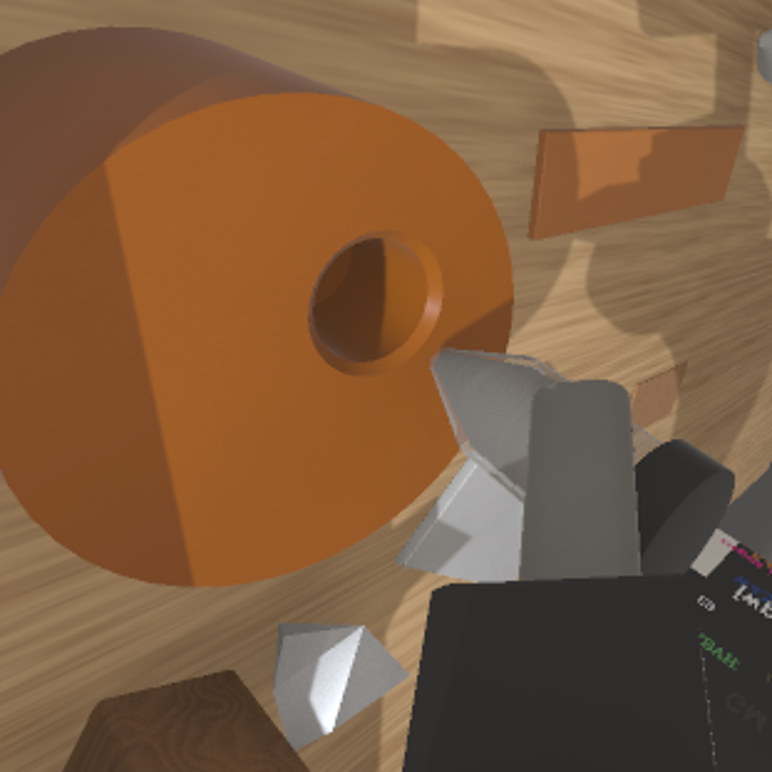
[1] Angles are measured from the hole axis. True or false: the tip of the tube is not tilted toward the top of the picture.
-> False
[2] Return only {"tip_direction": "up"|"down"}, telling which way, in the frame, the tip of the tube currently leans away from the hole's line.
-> {"tip_direction": "up"}
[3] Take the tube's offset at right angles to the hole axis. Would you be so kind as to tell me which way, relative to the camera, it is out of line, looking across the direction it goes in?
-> Away from the camera
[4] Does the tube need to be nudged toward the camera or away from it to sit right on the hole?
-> Toward it
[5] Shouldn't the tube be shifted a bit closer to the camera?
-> Yes
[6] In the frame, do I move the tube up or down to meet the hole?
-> up
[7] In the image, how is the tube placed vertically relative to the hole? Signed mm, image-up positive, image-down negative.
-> -2.4 mm
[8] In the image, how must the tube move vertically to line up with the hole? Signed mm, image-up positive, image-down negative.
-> +2.4 mm
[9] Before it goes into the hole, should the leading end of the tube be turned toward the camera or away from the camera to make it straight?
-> toward
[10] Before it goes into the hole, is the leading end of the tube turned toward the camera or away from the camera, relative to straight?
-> away
